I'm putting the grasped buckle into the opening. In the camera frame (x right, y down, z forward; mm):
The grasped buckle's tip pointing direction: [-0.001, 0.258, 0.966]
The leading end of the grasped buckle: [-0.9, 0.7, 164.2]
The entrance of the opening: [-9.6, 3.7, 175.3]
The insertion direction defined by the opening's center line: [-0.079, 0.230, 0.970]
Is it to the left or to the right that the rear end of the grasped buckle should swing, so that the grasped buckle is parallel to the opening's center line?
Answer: Right
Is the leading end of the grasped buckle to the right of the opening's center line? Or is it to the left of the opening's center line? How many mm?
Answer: Right, 7.7 mm
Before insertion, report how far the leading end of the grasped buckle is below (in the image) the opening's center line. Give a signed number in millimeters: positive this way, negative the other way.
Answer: -0.4
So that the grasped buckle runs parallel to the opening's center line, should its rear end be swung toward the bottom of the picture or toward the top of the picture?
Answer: Down
